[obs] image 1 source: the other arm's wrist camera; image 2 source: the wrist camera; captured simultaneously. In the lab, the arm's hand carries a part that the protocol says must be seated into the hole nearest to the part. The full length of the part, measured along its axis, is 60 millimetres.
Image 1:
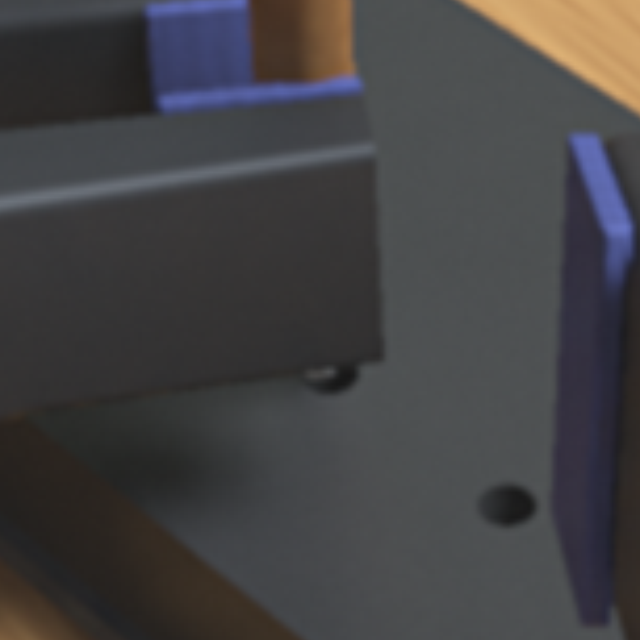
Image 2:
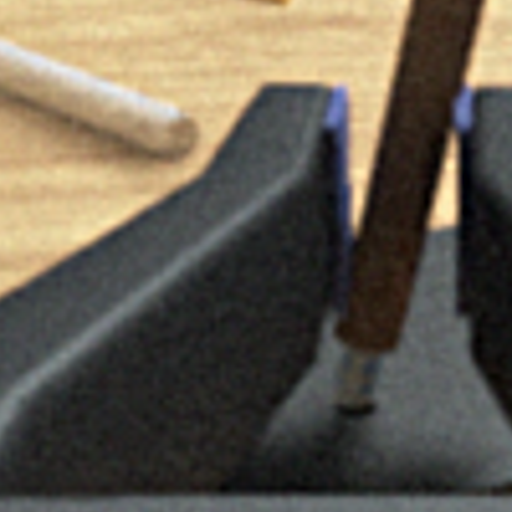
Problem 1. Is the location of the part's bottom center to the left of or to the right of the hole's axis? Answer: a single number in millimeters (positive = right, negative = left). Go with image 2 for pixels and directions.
-0.5
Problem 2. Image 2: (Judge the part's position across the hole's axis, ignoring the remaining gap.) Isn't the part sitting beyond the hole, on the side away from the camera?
No
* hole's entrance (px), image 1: (330, 375)
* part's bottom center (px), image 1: (316, 357)
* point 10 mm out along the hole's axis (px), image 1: (324, 279)
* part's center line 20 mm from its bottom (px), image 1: (307, 186)
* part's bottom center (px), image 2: (351, 397)
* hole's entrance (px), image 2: (356, 407)
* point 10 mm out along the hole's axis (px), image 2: (362, 320)
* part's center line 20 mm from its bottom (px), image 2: (394, 222)
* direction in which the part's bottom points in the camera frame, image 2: [-0.26, 0.89, 0.37]
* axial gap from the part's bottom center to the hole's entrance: 1.5 mm
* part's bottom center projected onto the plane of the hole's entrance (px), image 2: (350, 411)
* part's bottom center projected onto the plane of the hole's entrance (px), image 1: (317, 372)
